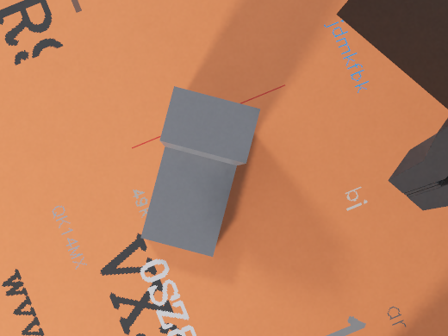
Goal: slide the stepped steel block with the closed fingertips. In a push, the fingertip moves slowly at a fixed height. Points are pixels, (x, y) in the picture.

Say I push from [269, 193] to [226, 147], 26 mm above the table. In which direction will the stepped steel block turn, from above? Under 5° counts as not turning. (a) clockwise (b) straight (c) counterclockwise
c
